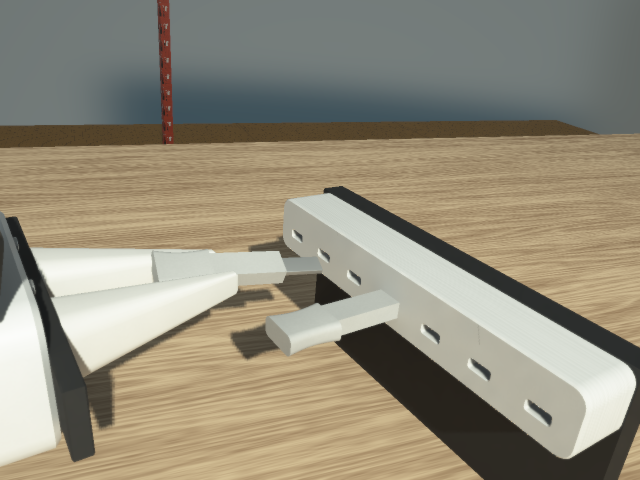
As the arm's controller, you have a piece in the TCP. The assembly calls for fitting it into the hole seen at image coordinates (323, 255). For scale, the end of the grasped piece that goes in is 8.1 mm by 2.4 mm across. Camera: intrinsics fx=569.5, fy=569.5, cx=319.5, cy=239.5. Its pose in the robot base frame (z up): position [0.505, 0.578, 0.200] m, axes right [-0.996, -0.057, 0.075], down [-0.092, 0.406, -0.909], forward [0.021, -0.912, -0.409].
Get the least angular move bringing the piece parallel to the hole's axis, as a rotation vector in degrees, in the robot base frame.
[-3, 4, 8]

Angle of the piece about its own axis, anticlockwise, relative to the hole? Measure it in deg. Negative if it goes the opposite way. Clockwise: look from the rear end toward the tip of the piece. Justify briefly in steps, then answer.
Across its tip, its midline runs from [316, 258] to [322, 271]
Matched to the hole, that would run from [315, 261] to [322, 268]
So it's rolled about 22° clockwise
Answer: -22

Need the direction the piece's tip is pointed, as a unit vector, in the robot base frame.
[-0.88, -0.46, -0.09]

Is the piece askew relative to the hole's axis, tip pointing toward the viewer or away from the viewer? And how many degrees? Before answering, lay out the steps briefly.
If it were straight, the piece would be seen about 59° from end-on
It's seen about 64° from end-on
Its rear end leans 64 - 59 = 5° away from the viewer, so its tip points toward the viewer
Answer: Toward, 5 degrees

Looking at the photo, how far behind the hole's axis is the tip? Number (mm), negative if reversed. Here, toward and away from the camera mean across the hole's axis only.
-15.8

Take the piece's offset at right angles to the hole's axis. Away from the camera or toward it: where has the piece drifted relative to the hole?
Toward it

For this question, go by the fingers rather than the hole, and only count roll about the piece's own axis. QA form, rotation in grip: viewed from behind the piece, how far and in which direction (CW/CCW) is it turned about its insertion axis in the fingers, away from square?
23° CW

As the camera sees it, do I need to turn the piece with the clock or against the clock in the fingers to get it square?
against

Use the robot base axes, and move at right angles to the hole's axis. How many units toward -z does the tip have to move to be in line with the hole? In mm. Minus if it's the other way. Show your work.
Move toward the bottom of the picture ≈ -3.7 mm, along [-0.30, 0.42, -0.86]
Move away from the viewer ≈ 15.8 mm, along [0.51, -0.69, -0.52]
z: -3.7 × -0.86 + 15.8 × -0.52 = -5.0 mm
Answer: +5.0

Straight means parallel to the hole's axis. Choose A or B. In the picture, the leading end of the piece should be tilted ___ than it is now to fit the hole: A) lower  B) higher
B

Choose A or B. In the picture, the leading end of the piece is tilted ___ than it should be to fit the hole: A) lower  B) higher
A
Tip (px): [319, 264]
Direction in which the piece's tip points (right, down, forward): [0.90, -0.02, 0.44]
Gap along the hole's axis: 12.9 mm
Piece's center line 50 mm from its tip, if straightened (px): [211, 289]
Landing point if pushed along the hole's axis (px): [343, 259]
